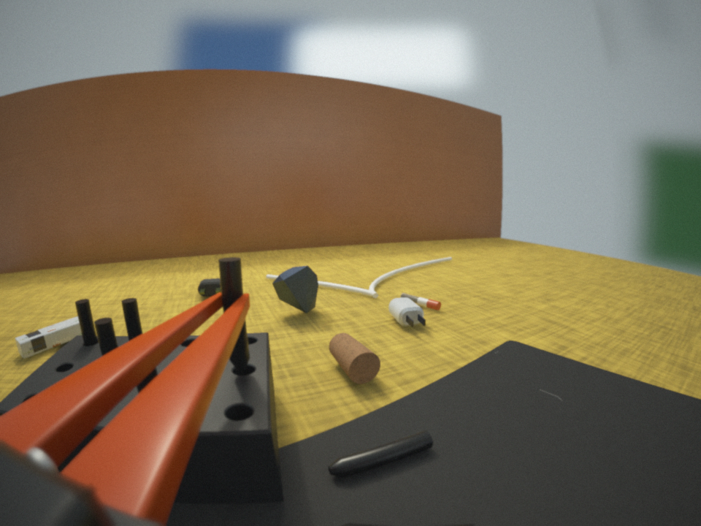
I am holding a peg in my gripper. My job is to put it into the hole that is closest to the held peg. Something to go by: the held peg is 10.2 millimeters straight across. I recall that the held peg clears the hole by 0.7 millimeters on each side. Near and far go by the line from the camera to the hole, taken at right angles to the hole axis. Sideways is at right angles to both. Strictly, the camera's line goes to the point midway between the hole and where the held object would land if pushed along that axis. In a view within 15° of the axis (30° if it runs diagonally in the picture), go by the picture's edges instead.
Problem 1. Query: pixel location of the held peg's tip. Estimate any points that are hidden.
(241,369)
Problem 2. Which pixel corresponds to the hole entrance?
(243,369)
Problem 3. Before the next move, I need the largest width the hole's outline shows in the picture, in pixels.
23 px
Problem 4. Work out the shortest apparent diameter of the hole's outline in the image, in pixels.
11 px
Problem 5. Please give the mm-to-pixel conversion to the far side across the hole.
0.9
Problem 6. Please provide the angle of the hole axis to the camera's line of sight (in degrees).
62°
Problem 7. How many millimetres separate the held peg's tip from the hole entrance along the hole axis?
2.3 mm
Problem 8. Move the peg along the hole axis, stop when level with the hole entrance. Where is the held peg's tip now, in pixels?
(241,373)
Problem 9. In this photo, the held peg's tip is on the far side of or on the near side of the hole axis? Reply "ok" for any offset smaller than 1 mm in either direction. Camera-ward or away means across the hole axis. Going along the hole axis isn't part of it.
Near side
